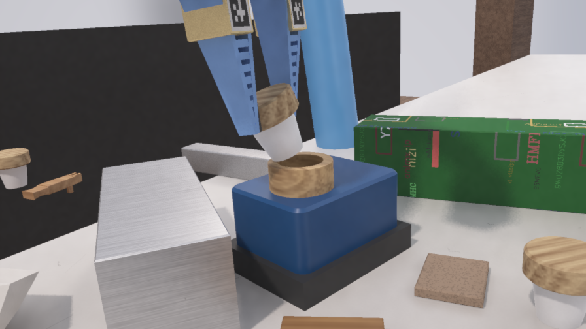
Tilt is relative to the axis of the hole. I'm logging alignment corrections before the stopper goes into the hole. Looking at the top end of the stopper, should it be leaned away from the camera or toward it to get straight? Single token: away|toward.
away

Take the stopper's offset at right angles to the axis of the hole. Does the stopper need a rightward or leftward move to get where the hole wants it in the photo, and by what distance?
Rightward, 5.6 mm

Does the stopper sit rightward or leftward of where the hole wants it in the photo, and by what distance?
Leftward, 5.6 mm

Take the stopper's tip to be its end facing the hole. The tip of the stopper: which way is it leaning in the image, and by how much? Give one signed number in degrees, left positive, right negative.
-21°

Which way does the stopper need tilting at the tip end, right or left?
Left

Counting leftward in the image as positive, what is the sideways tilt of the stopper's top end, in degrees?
21°
